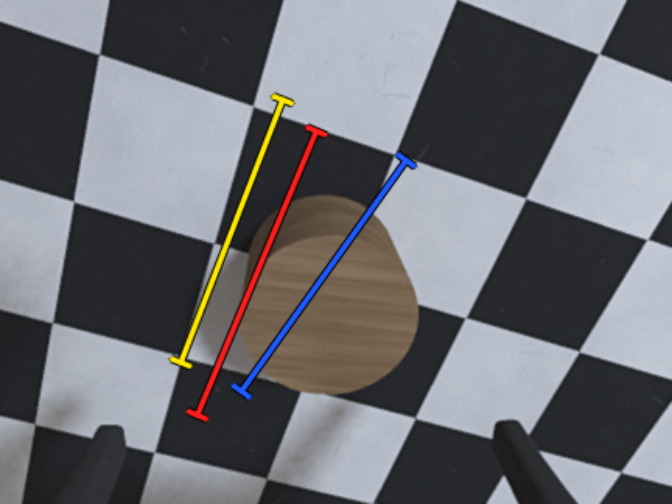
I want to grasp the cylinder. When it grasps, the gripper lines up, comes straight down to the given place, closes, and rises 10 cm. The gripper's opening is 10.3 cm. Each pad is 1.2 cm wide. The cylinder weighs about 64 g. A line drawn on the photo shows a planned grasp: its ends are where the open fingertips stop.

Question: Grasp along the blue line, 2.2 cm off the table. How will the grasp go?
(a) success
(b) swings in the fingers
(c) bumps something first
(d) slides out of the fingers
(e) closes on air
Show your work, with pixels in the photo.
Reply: Open fingertips: (241, 391) and (406, 160)
Way in: clear.
The fingers overlap it by 2.1 cm from their tips.
Width at the pads: 5.5 cm
Once gripped, the pads press on it head-on.
Weight: about 64 g
Center of mass: (325, 291), 0.4 cm horizontally from the middle of where it's gripped
The pads can hold that.
Answer: a
